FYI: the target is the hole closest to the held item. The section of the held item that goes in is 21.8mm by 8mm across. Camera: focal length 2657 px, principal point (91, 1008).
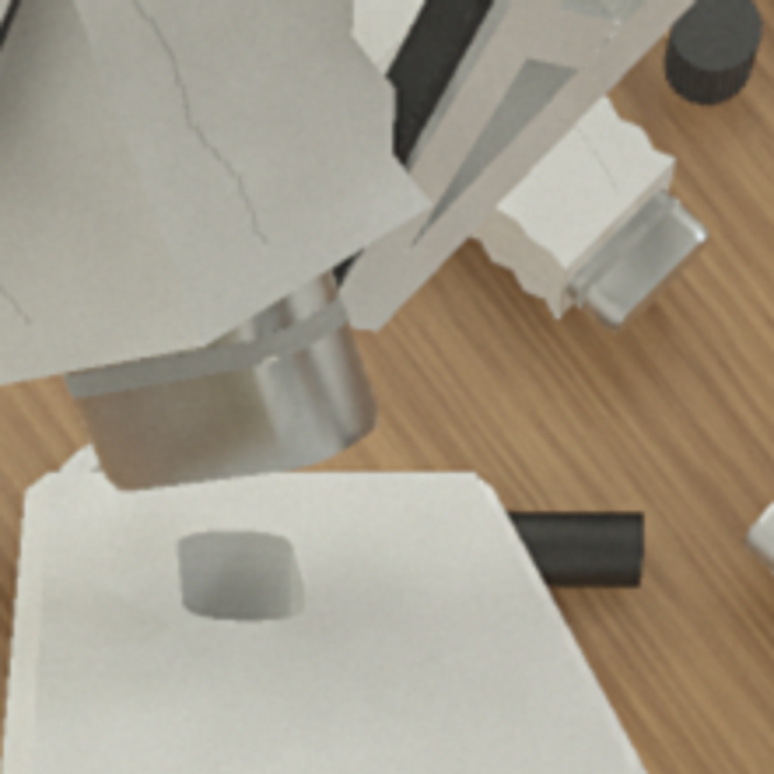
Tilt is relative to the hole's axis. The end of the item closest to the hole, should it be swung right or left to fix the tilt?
It should be swung left.
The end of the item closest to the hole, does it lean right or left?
It leans right.
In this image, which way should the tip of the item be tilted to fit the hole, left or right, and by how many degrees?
Left, 22 degrees
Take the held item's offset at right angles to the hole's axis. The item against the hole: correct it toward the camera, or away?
away
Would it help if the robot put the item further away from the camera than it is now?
Yes
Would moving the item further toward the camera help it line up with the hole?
No
